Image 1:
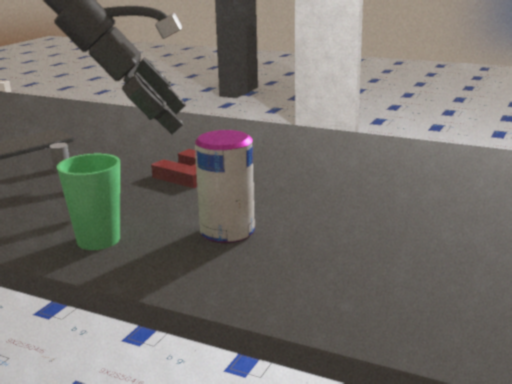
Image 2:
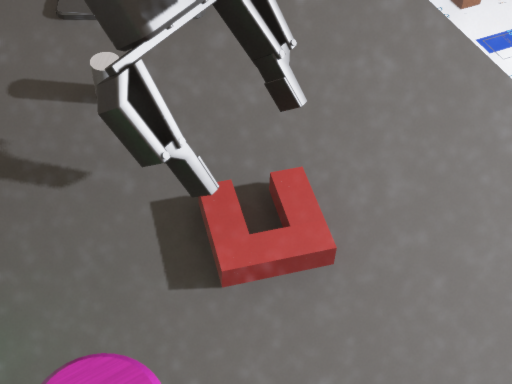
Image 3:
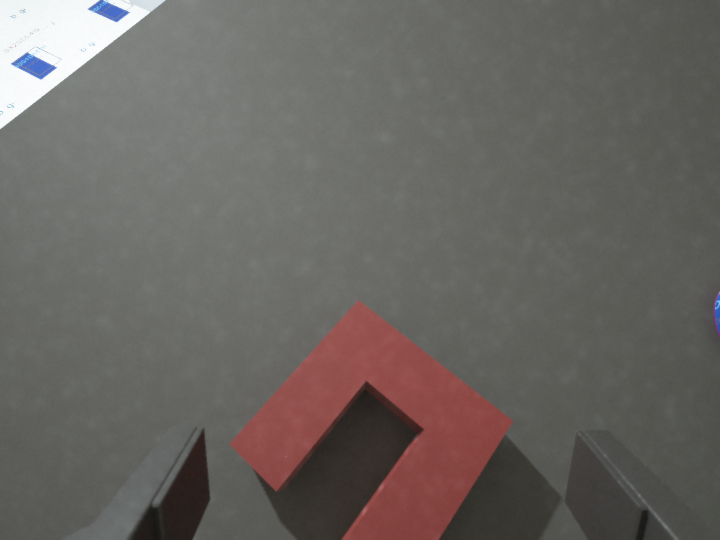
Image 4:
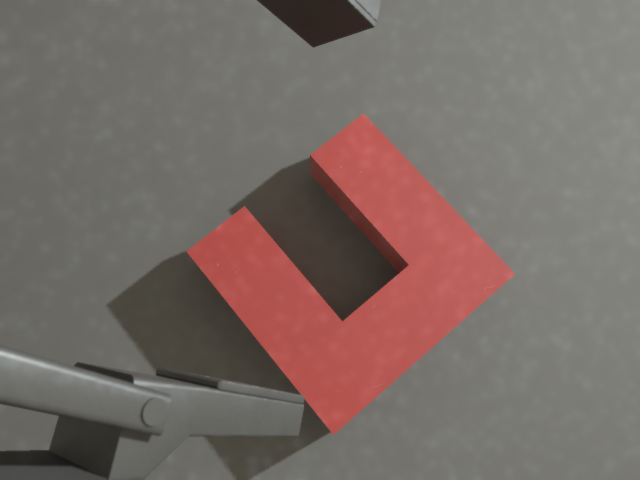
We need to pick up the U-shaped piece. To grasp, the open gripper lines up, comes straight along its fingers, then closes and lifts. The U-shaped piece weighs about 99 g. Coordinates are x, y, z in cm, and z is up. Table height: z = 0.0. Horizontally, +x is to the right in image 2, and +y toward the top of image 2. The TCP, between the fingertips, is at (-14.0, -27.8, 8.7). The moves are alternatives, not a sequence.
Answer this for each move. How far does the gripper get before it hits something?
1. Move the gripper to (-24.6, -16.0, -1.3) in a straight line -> About 15.0 cm
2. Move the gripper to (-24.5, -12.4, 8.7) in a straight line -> All the way
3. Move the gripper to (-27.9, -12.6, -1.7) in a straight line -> About 17.8 cm
